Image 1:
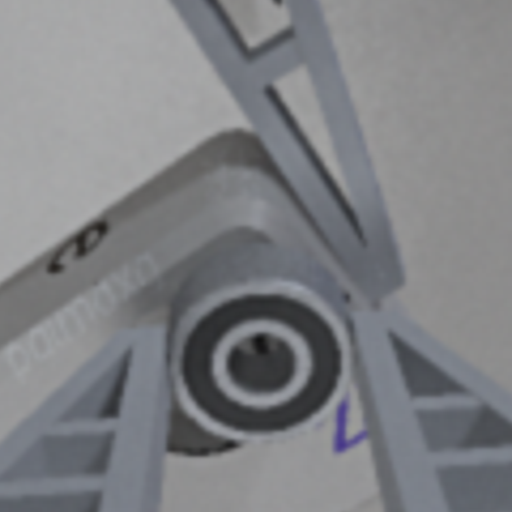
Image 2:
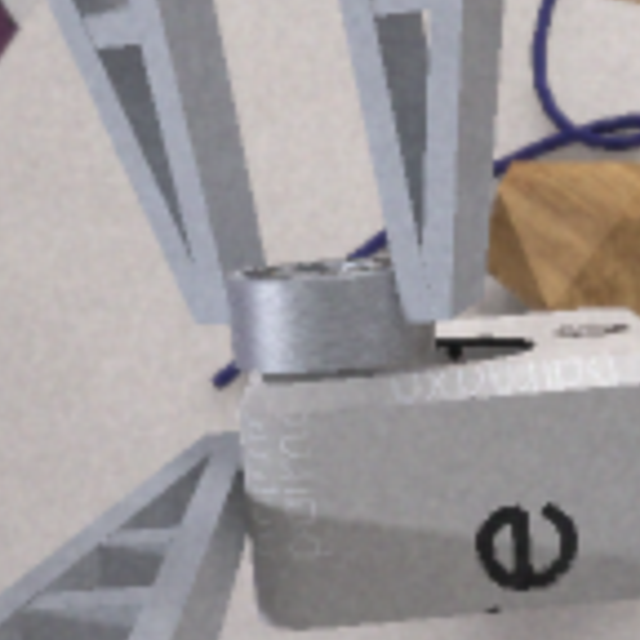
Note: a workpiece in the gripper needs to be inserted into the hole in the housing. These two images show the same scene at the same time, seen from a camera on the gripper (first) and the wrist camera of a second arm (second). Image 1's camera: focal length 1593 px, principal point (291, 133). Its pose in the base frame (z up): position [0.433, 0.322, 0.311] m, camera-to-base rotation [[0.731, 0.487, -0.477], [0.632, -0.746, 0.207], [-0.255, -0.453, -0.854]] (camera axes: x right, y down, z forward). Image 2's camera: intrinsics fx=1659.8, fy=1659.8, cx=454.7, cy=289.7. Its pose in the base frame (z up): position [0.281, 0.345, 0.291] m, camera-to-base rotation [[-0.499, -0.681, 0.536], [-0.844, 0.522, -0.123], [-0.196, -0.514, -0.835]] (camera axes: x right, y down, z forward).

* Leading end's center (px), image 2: (335, 355)
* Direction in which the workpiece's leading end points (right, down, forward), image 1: [-0.05, -0.37, 0.93]
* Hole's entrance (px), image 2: (434, 351)
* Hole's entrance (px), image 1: (197, 379)
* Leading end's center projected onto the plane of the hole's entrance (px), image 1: (259, 321)

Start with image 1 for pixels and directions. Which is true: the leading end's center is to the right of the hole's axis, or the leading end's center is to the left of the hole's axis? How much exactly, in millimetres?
6.5 mm right
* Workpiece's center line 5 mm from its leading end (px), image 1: (260, 348)
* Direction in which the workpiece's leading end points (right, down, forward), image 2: [0.08, 0.99, 0.10]
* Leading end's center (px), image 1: (259, 324)
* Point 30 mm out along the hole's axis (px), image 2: (408, 22)
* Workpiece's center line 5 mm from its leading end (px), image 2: (330, 301)
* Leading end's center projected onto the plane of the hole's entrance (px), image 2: (335, 362)

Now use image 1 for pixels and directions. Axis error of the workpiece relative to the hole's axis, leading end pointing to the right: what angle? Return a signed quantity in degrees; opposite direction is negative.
0

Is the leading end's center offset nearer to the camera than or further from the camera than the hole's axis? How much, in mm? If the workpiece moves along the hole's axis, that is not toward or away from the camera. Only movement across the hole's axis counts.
6.6 mm nearer
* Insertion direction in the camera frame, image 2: [0.08, 0.99, 0.10]
